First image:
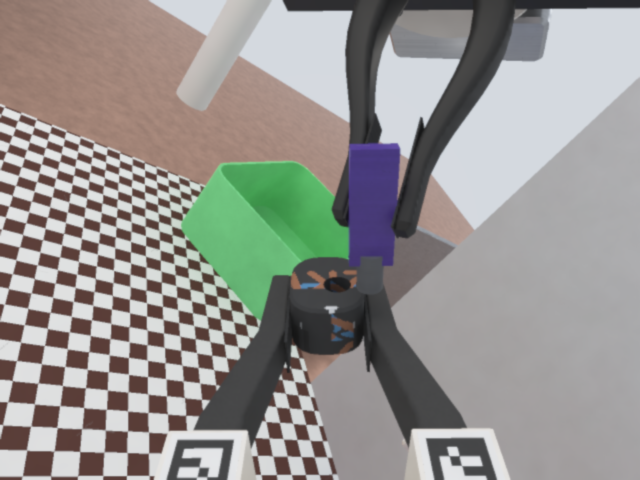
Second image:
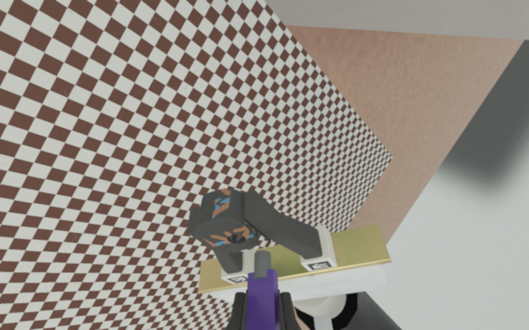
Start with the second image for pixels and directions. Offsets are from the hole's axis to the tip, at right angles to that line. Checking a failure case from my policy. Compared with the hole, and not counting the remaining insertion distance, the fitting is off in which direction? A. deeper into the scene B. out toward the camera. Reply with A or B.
A

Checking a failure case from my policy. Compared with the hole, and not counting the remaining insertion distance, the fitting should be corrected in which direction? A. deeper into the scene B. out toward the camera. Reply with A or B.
B

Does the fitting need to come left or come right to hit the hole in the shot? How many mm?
Left, 11.7 mm

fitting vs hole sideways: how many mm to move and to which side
11.7 mm, left

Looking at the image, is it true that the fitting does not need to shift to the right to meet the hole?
Yes
